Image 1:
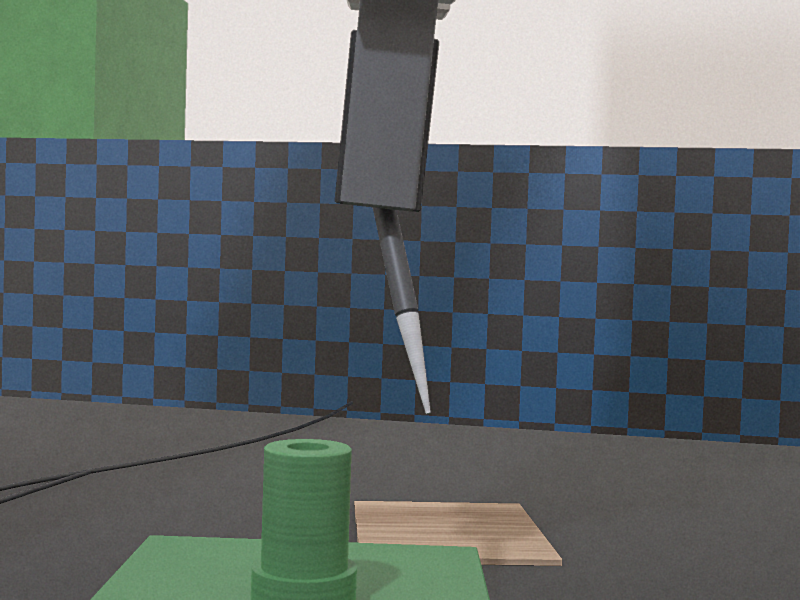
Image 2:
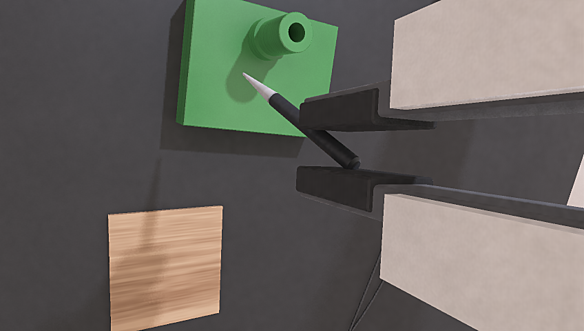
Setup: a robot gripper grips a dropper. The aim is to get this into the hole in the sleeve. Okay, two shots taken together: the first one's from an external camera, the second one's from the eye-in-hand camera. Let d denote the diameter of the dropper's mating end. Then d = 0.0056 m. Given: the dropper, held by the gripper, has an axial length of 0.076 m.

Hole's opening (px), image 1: [308, 446]
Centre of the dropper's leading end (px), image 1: [428, 413]
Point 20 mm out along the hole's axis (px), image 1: [310, 355]
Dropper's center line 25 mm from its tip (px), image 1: [407, 318]
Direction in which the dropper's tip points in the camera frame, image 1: [0.19, 0.92, -0.34]
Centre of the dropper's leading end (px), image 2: [243, 73]
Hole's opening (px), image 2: [296, 32]
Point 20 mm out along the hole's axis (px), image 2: [318, 27]
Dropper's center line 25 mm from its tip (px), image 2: [273, 98]
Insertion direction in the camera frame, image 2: [-0.47, -0.19, 0.86]
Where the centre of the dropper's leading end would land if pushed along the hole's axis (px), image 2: [239, 73]
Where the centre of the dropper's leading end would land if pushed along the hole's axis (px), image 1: [427, 431]
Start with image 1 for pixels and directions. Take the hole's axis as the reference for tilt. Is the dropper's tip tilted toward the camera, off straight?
Yes.
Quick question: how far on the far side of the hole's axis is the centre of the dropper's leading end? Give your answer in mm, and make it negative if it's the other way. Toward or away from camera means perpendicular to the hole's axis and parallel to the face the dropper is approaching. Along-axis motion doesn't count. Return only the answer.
24
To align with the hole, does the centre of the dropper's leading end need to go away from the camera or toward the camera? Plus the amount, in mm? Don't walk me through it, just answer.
24 mm toward
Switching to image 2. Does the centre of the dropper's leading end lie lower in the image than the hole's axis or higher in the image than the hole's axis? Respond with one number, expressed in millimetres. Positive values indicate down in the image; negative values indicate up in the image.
14
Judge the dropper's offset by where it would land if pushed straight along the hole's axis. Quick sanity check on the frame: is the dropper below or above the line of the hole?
Below
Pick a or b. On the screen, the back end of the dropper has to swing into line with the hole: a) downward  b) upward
b
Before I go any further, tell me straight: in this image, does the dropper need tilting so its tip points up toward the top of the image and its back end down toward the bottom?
No
